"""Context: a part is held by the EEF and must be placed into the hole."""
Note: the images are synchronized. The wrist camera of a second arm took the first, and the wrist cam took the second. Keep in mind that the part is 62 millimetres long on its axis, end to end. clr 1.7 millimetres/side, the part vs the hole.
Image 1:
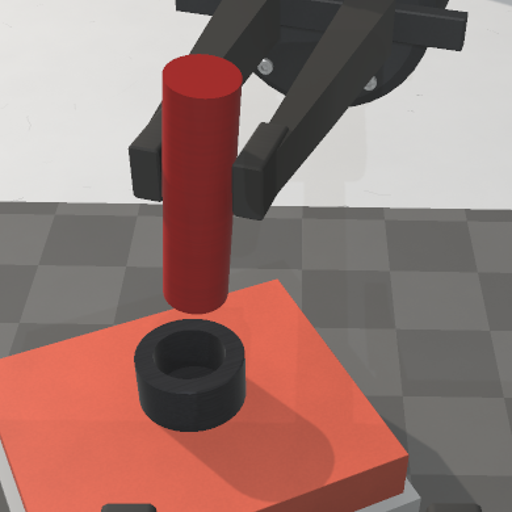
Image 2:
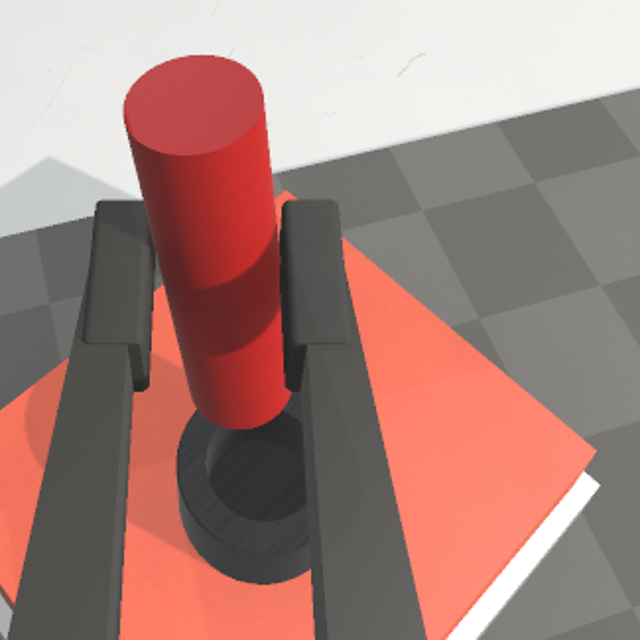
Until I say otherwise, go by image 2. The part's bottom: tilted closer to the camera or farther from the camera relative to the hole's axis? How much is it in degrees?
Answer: Closer, 3 degrees
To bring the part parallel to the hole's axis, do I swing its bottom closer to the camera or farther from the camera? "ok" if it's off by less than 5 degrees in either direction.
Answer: ok
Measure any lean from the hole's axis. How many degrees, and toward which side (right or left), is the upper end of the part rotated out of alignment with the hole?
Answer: 6° to the left
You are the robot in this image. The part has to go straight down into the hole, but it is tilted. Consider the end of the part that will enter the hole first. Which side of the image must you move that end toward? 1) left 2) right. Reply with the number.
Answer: 1
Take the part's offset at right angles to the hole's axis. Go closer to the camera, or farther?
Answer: Closer.
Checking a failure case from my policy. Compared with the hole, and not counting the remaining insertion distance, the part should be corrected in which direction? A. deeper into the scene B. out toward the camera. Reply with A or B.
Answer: B
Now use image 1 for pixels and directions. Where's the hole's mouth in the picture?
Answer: (189, 353)
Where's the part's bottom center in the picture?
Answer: (195, 291)
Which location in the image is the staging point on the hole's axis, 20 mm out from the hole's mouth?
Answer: (184, 297)
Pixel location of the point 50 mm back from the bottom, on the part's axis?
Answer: (200, 125)
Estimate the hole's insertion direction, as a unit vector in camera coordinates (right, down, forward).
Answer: [-0.01, 0.72, 0.69]
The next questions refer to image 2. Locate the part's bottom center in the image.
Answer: (240, 380)
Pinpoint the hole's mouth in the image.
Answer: (263, 461)
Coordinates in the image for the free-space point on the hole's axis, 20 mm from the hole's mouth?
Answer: (267, 410)
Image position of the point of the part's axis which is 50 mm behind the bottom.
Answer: (204, 171)
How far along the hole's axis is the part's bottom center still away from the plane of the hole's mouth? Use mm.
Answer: 25.3 mm
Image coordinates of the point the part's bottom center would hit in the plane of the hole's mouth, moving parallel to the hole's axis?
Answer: (238, 447)
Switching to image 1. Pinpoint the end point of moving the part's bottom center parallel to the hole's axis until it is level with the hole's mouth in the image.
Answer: (200, 363)
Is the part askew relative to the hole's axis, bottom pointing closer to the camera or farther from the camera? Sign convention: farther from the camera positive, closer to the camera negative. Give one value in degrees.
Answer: 6
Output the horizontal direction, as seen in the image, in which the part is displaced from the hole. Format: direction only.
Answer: right
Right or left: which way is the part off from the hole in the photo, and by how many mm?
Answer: Right, 2.9 mm
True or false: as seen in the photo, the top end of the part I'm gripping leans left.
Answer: False
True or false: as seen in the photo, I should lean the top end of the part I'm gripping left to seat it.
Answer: True
